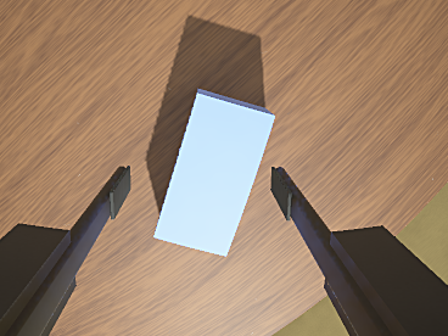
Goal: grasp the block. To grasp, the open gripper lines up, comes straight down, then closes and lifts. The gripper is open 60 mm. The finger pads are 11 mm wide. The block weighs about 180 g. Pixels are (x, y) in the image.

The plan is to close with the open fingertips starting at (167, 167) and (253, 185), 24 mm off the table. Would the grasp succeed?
Yes
